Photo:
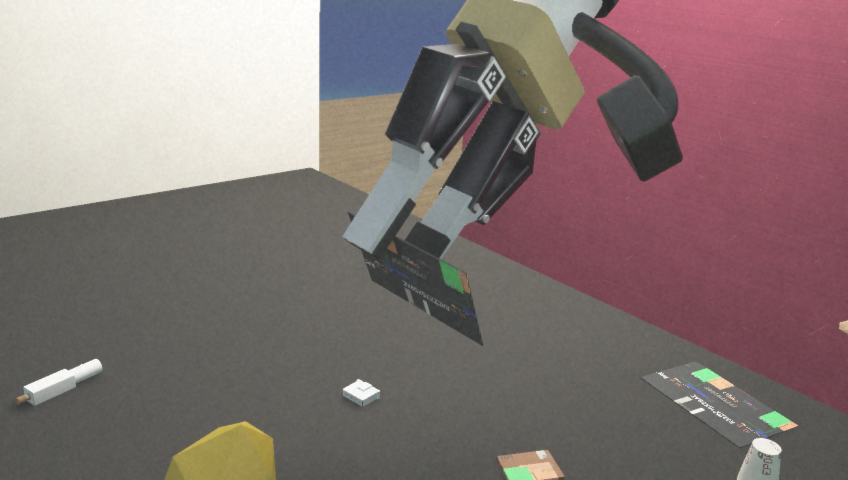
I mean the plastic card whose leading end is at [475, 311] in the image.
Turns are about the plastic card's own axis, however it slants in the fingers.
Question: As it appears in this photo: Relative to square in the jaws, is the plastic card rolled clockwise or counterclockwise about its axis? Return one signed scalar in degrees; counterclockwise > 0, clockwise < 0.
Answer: -23
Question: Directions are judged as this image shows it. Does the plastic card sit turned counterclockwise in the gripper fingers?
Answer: no
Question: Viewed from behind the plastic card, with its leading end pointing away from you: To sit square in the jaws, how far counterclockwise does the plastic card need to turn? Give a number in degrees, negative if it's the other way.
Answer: -23
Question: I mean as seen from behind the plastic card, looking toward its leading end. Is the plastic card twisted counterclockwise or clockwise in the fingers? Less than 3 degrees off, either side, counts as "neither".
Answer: counterclockwise
